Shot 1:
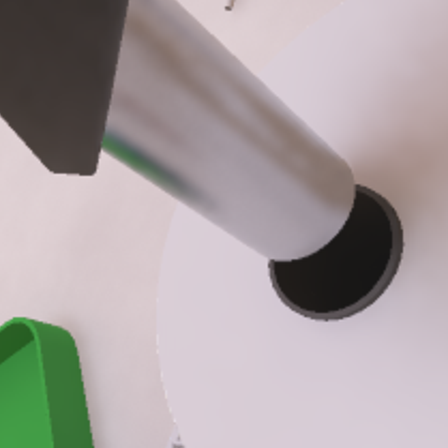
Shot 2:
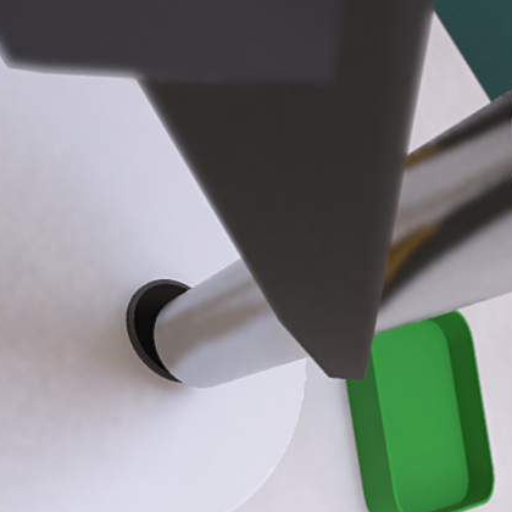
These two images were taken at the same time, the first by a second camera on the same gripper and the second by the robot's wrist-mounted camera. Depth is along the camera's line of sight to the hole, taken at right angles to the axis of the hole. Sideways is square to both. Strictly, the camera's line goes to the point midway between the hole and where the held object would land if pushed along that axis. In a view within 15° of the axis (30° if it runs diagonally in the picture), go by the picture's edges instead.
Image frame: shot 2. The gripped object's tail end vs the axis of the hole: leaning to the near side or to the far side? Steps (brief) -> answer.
Tip at x=198, y=342
50 mm back along its center line: x=320, y=287
If it were straight, that would be at x=334, y=278
The difference has a component of 15.6 px to the near side
At about 3.1 px/mm, that's 15.6 / 3.1 = 5.0 mm
Its tail end leans asin(5.0 / 50) = 6° that way, so its tip points to the far side
Answer: Near side
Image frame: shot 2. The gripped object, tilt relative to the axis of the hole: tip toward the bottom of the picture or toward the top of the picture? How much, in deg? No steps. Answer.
0 degrees
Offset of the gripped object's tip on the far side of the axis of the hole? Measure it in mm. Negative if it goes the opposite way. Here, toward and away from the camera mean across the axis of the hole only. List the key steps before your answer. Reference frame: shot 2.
Shot 2: tip at x=198, y=342, hole at x=179, y=330
Shot 1: tip at x=295, y=203, hole at x=328, y=250
Let g be the gap along the axis, d the offset away from shot 2's camera, and s the offset downward in shot 2
s ≈ 5.1 mm
In shot 2 it looks 2.8 mm out along the axis: 0.59 g + 0.81 d - 0.02 s = 2.8
In shot 1 it looks -5.2 mm across the axis (down is positive): 0.99 d - 0.14 s = -5.2
Solving: g = 11.1 mm, d = -4.5 mm
Answer: -4.5
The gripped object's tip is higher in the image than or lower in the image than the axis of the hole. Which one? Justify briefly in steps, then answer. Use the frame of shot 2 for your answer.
Tip at x=198, y=342, hole at x=179, y=330
Gap along the axis ≈ 11.1 mm
Pushed straight in, it lands at x=176, y=353
Its miss has a component of 19.2 px toward the bottom of the picture
Scale that way ≈ 3.75 px/mm
Offset = 19.2 / 3.75 = 5.1 mm
Answer: Lower
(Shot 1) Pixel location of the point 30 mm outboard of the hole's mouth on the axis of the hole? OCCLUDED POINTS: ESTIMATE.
x=239, y=204
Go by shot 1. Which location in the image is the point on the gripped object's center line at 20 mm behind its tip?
x=239, y=159
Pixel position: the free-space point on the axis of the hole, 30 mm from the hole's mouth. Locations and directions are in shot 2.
x=243, y=296
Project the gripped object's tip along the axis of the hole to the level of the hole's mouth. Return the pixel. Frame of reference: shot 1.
x=325, y=220
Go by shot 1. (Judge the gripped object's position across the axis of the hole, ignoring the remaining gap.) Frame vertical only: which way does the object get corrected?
Toward the bottom
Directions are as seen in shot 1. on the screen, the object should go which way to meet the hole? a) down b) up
a
